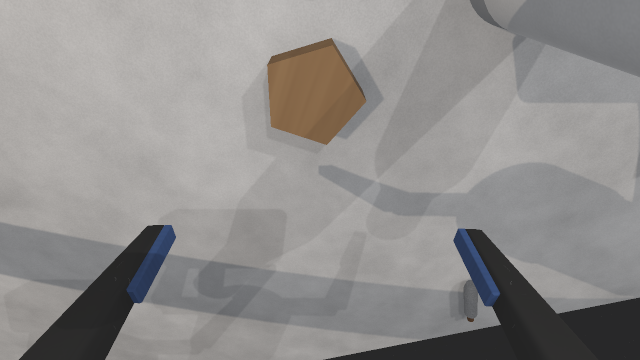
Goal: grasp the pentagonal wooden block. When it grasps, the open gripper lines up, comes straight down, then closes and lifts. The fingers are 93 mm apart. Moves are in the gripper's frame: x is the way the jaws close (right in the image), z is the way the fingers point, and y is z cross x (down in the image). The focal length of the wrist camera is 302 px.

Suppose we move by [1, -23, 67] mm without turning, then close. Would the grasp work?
Yes

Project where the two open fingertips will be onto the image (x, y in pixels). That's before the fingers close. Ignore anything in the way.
[220, 91] and [419, 95]

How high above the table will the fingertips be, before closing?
8 mm
